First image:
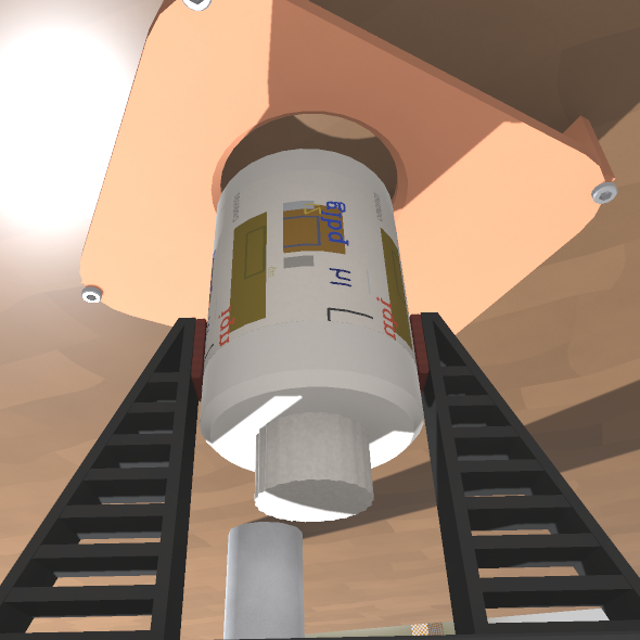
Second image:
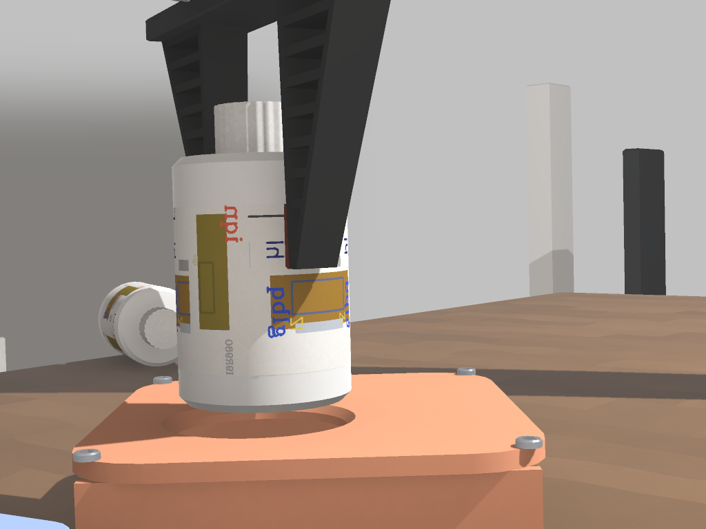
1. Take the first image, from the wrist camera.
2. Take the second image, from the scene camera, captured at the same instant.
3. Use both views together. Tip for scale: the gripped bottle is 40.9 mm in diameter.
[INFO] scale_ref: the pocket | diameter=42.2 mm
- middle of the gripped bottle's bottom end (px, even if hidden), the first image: (304, 216)
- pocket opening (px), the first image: (309, 198)
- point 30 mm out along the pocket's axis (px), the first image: (313, 296)
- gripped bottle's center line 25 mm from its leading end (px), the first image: (307, 299)
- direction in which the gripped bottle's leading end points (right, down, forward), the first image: [-0.02, -0.83, 0.55]
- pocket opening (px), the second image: (259, 418)
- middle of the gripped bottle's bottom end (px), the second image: (266, 399)
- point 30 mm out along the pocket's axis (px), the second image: (255, 293)
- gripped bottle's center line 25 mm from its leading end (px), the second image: (263, 294)
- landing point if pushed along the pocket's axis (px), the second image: (266, 418)
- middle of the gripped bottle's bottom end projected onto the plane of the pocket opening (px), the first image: (303, 202)

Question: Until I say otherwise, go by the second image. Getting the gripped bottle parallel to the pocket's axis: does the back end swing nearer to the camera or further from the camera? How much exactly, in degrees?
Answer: 0°

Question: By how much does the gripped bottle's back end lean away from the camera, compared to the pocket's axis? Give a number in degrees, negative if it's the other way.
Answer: 0

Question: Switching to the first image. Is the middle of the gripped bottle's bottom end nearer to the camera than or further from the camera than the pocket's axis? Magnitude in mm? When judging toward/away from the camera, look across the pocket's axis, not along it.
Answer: 1.3 mm further

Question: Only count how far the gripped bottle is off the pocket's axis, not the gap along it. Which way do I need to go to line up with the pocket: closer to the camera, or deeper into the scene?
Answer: Closer to the camera.
